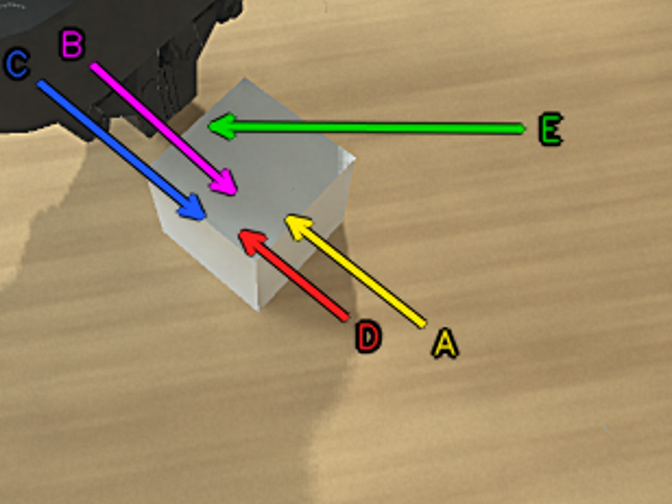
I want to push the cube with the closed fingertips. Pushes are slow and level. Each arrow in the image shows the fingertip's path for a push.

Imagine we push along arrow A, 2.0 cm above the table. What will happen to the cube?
It slides along with almost no turn.
